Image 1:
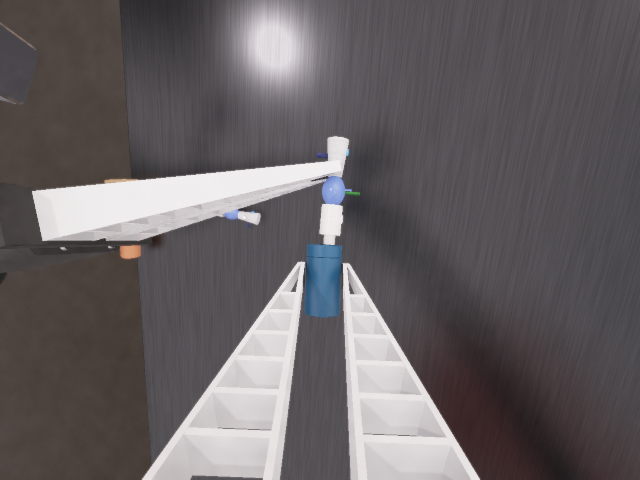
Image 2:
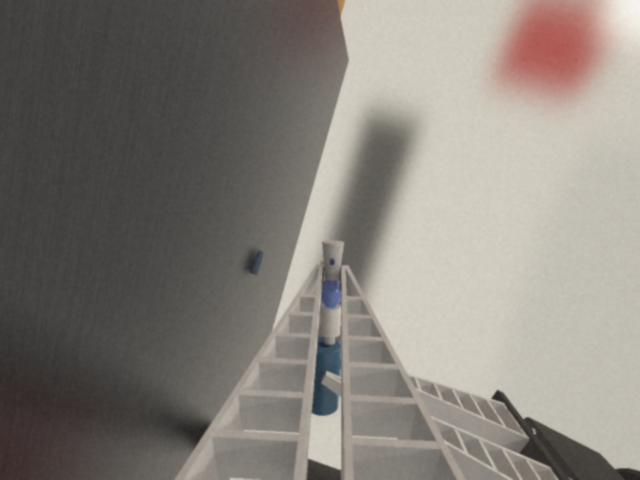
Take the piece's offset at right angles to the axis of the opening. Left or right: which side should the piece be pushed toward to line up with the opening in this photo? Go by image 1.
left
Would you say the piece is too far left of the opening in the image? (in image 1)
No
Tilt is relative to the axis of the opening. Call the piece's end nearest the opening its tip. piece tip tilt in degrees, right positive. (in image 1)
-3
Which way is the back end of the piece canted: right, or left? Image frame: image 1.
It's canted right.
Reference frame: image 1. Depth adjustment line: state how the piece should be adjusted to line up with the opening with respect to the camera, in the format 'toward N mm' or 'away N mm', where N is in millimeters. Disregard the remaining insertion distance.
away 2.6 mm
